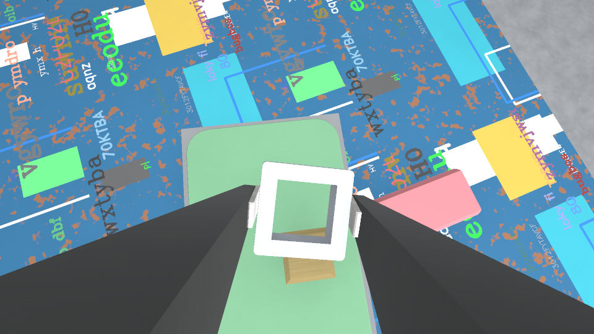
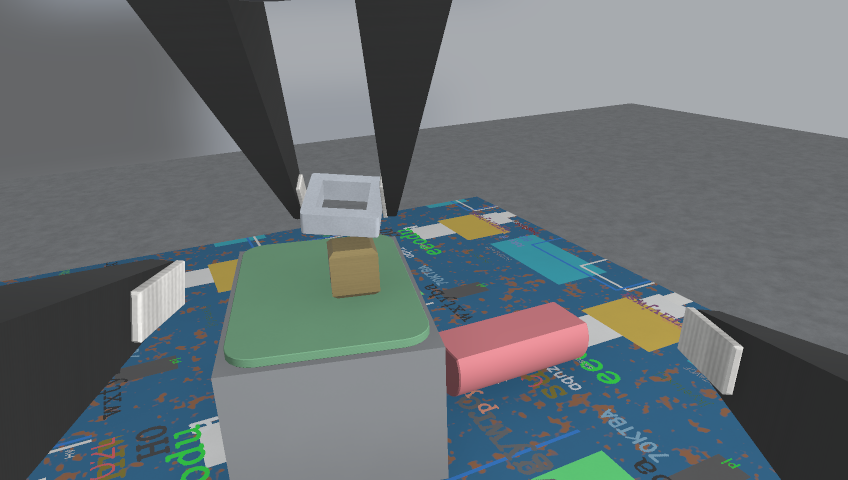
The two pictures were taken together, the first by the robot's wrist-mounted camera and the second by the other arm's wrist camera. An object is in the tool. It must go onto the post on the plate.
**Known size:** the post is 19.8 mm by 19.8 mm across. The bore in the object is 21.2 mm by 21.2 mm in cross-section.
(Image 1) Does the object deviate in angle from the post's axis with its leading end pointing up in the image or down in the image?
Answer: up
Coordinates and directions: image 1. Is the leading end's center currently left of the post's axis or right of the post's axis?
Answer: left
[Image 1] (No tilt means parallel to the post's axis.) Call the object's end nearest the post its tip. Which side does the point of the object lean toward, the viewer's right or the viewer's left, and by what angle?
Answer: The viewer's left, 4°
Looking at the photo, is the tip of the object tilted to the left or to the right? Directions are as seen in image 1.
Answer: To the left.
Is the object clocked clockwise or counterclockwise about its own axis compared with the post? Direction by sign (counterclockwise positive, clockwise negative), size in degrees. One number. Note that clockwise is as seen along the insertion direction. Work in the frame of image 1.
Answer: -12
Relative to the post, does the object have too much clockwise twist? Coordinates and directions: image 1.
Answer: Yes.
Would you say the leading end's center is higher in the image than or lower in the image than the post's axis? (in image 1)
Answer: higher
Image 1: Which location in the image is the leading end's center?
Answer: (300, 207)
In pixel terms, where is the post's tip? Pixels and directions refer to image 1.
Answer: (308, 255)
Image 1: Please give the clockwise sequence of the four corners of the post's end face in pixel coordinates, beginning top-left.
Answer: (285, 237), (324, 232), (330, 273), (290, 279)
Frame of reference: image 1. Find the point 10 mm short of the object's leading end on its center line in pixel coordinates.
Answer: (304, 212)
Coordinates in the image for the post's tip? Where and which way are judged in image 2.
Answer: (351, 243)
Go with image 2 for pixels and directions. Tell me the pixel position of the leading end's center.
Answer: (344, 214)
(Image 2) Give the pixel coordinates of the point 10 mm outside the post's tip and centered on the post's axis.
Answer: (349, 220)
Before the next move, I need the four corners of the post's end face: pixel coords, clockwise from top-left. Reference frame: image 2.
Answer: (331, 238), (367, 234), (372, 247), (333, 251)
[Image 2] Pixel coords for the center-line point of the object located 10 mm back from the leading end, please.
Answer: (344, 194)
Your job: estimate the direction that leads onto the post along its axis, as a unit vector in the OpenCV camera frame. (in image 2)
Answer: [0.03, 0.93, 0.36]
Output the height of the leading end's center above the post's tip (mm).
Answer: 7.1 mm
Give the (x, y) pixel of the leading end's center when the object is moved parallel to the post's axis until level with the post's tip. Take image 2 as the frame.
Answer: (345, 229)
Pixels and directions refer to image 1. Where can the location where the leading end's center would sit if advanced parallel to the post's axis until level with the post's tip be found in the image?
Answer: (299, 209)
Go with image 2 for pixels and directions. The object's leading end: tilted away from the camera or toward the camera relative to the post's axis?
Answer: away
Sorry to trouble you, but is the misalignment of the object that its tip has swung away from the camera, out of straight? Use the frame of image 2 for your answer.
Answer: Yes
